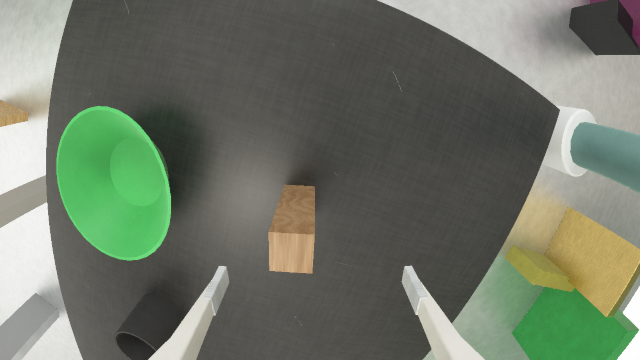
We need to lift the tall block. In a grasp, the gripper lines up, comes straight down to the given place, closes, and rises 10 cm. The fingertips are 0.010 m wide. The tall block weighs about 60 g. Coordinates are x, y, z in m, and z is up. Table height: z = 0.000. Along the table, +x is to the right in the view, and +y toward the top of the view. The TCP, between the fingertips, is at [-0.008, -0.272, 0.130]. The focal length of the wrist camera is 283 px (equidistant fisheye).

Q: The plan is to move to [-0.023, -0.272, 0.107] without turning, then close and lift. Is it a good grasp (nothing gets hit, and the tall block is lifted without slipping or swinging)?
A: No.

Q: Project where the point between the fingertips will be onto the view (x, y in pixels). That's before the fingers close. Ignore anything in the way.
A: [293, 256]
